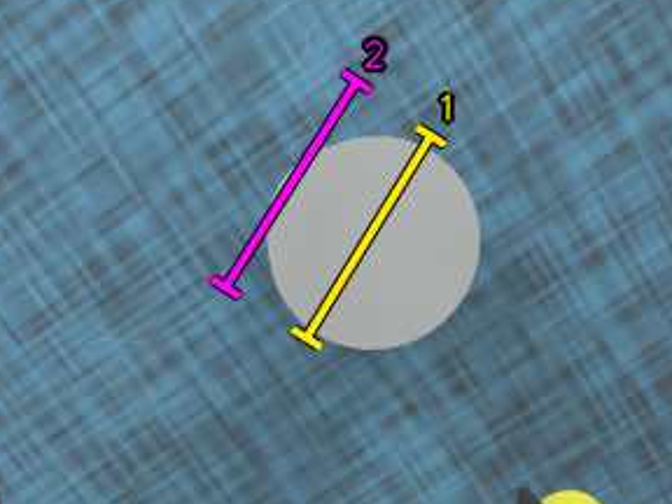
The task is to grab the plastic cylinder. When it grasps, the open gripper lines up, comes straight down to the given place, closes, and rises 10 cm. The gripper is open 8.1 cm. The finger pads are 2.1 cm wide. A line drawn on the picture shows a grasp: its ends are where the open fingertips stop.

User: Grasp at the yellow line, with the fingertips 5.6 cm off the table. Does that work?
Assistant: Yes
